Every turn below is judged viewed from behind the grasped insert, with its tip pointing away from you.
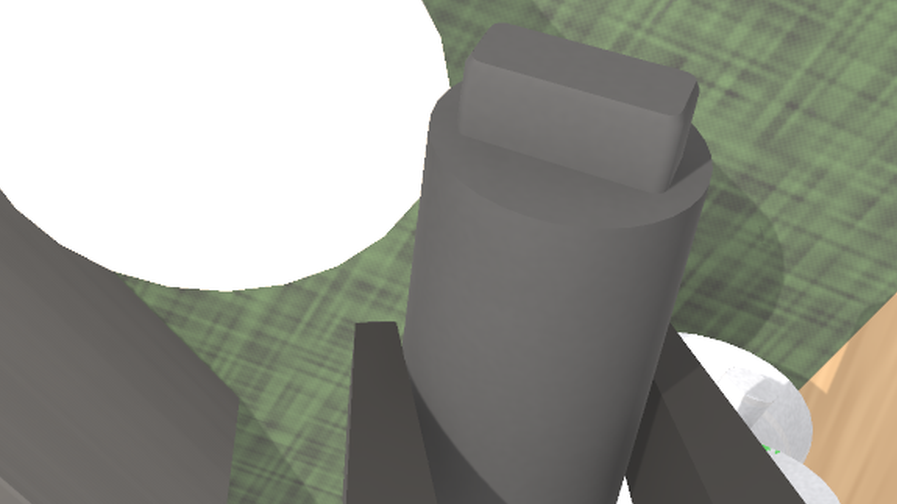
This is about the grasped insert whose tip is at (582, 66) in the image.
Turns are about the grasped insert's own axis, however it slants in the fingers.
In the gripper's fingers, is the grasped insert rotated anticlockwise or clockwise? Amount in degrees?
Anticlockwise, 30°

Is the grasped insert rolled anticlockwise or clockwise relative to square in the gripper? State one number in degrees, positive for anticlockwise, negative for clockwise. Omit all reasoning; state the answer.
30
